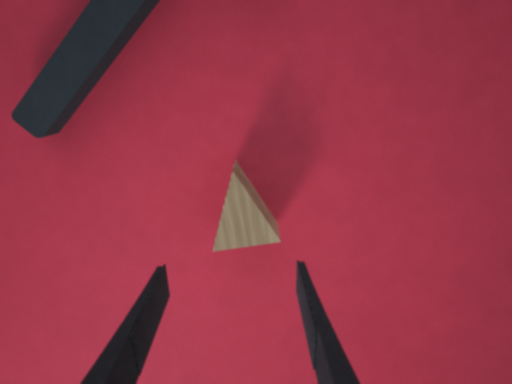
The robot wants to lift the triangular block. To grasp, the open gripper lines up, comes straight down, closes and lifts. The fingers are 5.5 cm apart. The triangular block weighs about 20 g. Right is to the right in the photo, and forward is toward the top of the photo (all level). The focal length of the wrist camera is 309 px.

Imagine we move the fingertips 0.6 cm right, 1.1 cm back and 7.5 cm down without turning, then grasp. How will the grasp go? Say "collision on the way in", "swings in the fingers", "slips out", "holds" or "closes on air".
holds

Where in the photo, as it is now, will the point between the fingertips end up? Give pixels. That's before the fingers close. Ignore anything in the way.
(247, 224)

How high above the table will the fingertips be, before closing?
1.8 cm
